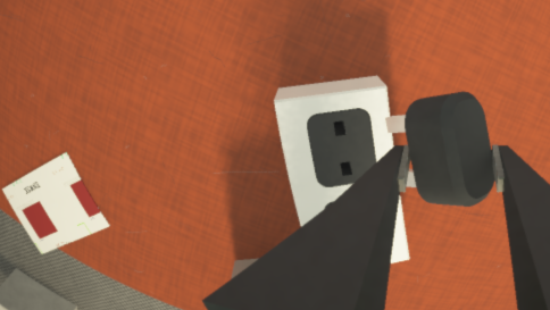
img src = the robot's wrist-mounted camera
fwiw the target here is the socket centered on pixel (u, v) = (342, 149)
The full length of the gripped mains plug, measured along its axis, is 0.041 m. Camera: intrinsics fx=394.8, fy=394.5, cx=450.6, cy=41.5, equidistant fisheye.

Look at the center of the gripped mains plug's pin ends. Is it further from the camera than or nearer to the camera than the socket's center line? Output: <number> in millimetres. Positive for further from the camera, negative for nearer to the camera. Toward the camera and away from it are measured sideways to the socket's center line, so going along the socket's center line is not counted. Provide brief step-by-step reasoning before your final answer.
Leading end at [394, 151], socket at [342, 149]
Gap along the axis ≈ 41.4 mm
Pushed straight in, it lands at [377, 122]
Its miss has a component of 12.7 px nearer to the camera
Scale that way ≈ 1.88 px/mm
Offset = 12.7 / 1.88 = 6.8 mm
So: -6.8
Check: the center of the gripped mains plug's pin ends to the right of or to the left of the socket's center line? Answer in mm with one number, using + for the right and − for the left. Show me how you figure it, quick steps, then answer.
Leading end at [394, 151], socket at [342, 149]
Gap along the axis ≈ 41.4 mm
Pushed straight in, it lands at [377, 122]
Its miss has a component of 41.6 px to the right
Scale that way ≈ 1.98 px/mm
Offset = 41.6 / 1.98 = 21.0 mm
So: +21.0
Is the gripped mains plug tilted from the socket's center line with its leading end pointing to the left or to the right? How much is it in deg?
34° left
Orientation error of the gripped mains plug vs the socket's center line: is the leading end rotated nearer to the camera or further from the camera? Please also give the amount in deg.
7° further
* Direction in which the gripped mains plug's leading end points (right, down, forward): [-0.75, 0.21, 0.63]
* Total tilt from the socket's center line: 34°
